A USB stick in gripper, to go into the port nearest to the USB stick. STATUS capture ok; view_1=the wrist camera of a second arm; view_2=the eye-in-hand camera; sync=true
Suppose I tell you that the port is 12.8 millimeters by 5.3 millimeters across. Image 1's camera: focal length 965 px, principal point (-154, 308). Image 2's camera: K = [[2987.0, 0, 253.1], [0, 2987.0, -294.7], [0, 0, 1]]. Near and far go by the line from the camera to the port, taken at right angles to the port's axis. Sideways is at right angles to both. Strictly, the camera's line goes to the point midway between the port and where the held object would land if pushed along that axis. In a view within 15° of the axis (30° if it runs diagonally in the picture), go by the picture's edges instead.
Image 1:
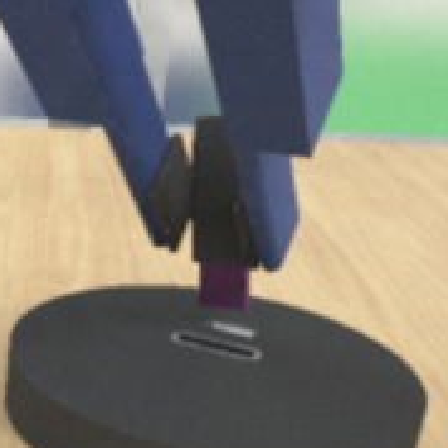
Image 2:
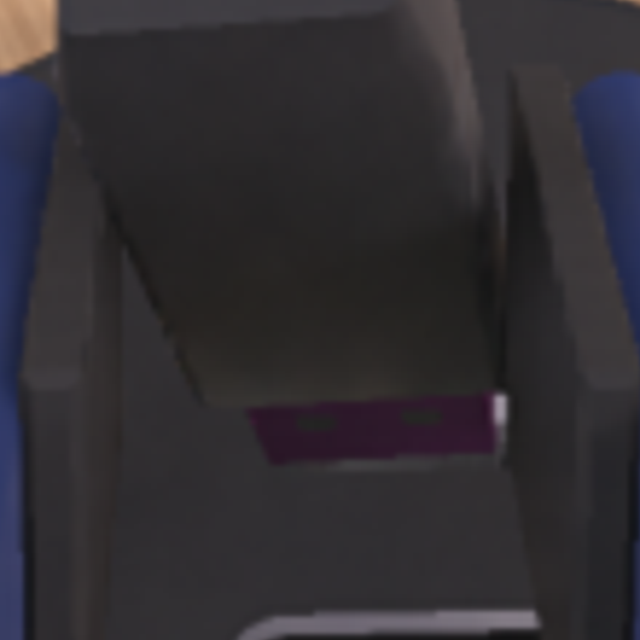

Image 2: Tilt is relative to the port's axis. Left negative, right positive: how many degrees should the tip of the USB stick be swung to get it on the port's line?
-9°

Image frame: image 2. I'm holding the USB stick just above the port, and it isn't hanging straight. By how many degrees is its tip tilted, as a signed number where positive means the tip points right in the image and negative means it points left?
9°

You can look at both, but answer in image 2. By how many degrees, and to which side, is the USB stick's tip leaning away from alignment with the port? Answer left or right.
9 degrees, right

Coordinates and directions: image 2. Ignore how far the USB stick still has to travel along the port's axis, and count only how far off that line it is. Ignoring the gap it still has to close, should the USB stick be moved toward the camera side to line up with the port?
No

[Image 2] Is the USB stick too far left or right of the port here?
left

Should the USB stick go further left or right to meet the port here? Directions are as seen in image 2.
right

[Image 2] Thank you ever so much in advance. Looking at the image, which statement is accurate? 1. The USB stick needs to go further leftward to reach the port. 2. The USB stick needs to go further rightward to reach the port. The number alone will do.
2
